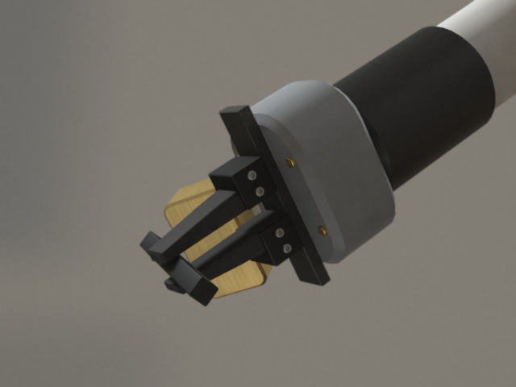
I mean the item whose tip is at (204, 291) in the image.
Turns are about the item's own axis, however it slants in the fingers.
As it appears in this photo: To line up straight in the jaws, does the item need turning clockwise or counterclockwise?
clockwise
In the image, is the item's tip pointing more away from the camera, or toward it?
toward
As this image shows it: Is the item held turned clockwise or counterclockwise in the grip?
counterclockwise
